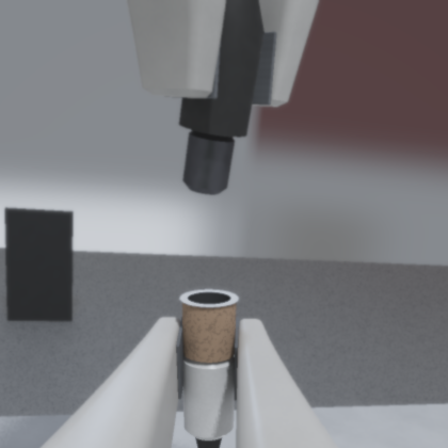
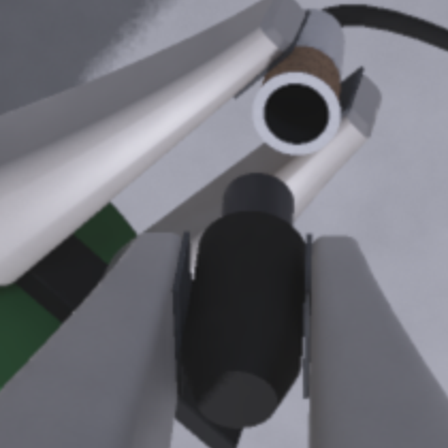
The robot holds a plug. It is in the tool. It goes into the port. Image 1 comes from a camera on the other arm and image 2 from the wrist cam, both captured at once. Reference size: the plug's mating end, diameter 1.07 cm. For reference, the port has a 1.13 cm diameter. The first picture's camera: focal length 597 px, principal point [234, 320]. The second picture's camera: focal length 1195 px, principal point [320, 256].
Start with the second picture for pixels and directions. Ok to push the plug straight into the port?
No. Swing the plug's rear end 4° left and 10° towards the camera, pivoting on its tip. Shift the plug 3 mm right and 2 mm towards the camera. Then guide it straight in.
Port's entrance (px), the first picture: [209, 298]
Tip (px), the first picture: [204, 190]
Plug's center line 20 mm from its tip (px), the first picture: [217, 101]
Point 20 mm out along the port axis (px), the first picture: [209, 220]
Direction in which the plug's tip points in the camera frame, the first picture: [-0.17, 0.89, 0.42]
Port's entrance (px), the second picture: [296, 114]
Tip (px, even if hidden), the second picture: [259, 195]
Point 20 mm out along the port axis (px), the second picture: [286, 163]
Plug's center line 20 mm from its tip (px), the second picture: [249, 282]
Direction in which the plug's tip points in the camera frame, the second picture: [0.03, -0.64, 0.77]
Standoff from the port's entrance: 28 mm
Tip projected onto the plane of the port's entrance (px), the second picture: [275, 123]
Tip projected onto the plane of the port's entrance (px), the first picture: [204, 302]
